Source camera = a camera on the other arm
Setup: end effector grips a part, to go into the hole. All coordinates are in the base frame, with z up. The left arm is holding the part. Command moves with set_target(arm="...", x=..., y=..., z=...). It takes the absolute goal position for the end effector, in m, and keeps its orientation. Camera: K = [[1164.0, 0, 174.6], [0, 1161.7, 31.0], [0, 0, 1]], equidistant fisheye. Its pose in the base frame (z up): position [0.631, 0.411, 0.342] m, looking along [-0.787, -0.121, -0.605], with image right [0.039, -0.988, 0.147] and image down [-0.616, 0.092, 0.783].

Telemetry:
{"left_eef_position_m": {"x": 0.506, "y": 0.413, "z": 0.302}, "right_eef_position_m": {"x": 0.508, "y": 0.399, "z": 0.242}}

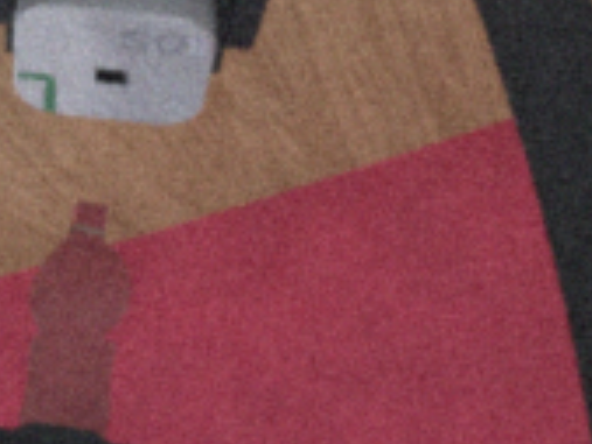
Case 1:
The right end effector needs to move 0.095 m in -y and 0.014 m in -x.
set_target(arm="right", x=0.494, y=0.304, z=0.242)

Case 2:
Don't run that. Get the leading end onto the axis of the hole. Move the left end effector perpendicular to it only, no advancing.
set_target(arm="left", x=0.507, y=0.412, z=0.302)
